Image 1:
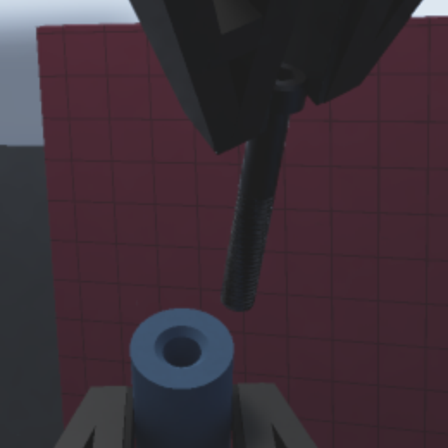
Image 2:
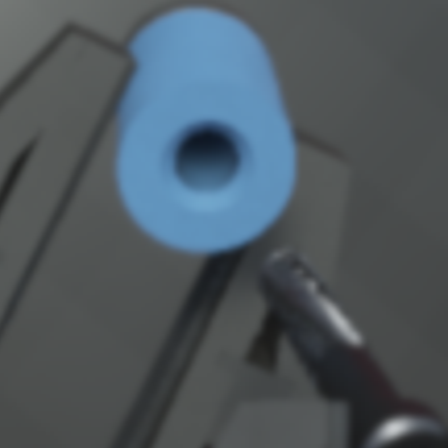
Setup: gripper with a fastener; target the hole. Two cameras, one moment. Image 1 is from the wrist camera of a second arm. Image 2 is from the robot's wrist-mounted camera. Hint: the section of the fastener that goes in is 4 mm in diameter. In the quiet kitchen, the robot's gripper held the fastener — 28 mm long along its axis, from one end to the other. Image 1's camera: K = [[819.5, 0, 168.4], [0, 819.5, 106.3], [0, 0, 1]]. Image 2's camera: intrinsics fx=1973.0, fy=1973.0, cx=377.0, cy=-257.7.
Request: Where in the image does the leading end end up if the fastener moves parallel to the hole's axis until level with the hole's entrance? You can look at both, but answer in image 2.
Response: (273, 226)

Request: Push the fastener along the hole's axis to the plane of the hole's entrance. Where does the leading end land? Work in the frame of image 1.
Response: (235, 357)

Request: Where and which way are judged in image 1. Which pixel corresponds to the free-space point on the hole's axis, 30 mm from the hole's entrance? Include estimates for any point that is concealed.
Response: (178, 141)

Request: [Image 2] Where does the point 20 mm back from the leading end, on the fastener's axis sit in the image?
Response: (367, 408)

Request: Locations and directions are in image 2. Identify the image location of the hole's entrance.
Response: (207, 166)

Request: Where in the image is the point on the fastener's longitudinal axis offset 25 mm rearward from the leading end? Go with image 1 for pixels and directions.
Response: (272, 104)

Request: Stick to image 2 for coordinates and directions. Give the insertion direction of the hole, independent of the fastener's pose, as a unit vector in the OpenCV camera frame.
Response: [-0.14, -0.13, 0.98]

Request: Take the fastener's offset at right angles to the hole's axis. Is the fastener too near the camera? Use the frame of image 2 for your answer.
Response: No

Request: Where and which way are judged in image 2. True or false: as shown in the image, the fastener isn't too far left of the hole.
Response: True

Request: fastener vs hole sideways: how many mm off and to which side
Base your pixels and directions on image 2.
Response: 3.8 mm, right

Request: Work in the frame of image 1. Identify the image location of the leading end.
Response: (237, 300)

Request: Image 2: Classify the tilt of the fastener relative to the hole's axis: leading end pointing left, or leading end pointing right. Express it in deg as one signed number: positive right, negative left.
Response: -8

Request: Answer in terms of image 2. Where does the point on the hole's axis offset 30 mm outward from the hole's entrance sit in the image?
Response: (235, 348)

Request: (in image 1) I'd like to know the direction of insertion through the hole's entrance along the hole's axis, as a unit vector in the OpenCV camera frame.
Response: [0.02, 0.85, 0.53]

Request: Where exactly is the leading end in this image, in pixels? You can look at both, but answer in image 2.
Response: (285, 278)

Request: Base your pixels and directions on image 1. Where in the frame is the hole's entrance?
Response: (181, 346)

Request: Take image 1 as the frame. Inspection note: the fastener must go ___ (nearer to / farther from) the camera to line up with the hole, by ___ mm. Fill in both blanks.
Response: Farther from, 1.6 mm

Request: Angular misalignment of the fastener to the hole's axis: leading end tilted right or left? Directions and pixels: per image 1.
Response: left

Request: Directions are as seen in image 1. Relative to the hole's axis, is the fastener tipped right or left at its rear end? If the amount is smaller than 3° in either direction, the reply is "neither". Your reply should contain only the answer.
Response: right
